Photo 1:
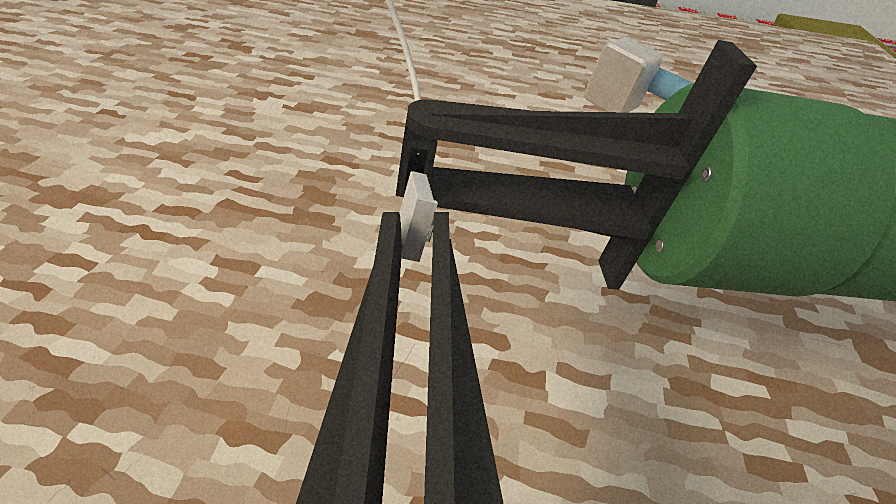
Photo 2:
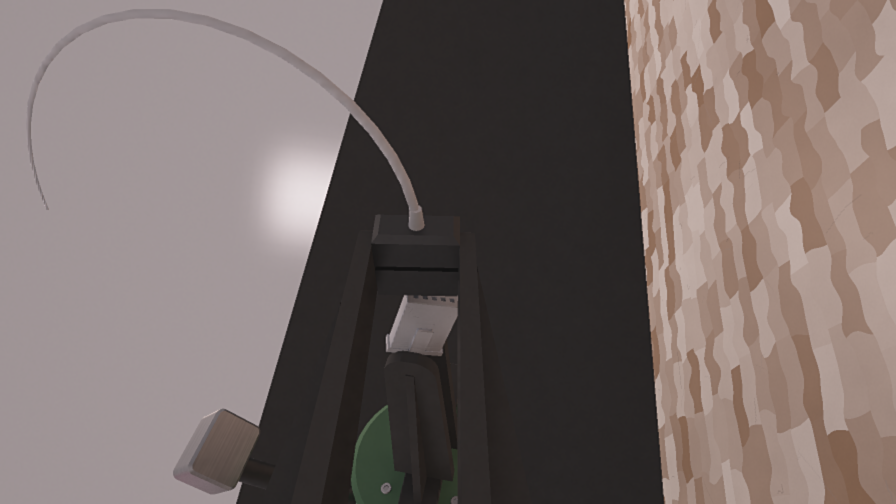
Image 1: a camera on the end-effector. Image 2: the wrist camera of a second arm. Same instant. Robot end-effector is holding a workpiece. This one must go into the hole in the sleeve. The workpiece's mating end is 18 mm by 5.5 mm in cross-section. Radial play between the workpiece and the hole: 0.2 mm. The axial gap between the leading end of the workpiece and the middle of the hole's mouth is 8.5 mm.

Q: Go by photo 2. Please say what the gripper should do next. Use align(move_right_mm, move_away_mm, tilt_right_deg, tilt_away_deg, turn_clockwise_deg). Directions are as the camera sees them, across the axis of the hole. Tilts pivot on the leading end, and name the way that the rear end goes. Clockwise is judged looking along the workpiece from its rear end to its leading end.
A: align(-4.6, 0.3, 17, 5, -8)

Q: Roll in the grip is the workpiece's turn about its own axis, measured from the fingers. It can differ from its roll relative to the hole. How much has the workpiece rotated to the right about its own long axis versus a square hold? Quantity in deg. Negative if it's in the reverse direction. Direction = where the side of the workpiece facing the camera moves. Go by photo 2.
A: 17

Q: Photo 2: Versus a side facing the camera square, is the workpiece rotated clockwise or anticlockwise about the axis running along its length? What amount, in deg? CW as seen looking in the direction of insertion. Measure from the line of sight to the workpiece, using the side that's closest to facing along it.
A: clockwise, 23°
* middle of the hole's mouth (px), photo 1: (415, 171)
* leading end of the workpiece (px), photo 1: (411, 197)
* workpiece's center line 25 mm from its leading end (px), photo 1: (418, 230)
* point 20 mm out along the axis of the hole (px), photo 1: (411, 208)
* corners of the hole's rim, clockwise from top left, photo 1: (410, 147), (427, 149), (420, 193), (403, 191)
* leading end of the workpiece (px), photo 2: (434, 298)
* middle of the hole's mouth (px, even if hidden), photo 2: (418, 281)
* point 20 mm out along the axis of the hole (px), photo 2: (420, 318)
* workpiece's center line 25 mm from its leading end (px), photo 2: (414, 345)
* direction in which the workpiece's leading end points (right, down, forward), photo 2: [0.30, -0.72, -0.63]
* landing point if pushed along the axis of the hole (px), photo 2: (434, 281)
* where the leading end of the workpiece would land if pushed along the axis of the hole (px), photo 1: (413, 182)
